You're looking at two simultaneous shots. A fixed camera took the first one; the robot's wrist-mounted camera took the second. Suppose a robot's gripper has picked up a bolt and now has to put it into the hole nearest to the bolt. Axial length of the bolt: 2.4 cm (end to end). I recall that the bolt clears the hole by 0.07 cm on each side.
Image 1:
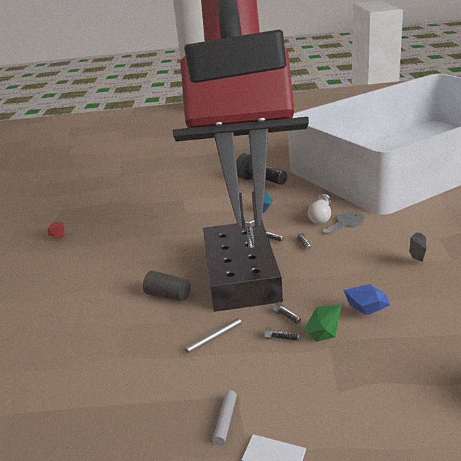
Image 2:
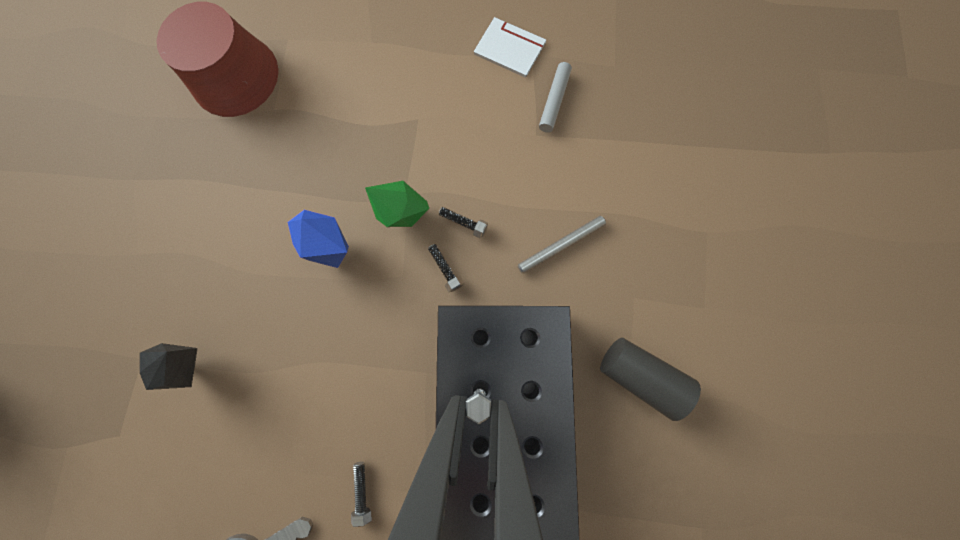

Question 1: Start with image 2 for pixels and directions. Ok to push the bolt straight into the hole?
Yes. It's lined up and straight, so push it straight in.
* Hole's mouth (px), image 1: (252,256)
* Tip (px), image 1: (251,246)
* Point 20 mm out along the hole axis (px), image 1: (250,235)
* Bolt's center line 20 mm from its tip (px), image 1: (249,224)
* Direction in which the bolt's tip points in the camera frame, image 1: [0.09, 0.87, 0.48]
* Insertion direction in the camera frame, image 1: [0.09, 0.87, 0.48]
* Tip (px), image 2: (479,395)
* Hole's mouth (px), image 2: (480,390)
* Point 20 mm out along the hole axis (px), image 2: (480,399)
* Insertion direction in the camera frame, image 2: [0.04, 0.17, 0.99]
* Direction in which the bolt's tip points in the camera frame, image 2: [0.04, 0.17, 0.99]
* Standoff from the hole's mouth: 10 mm
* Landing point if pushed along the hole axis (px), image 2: (480,391)
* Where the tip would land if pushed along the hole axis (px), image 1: (252,256)

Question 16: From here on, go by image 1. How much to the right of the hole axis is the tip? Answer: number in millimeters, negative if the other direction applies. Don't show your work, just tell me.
0
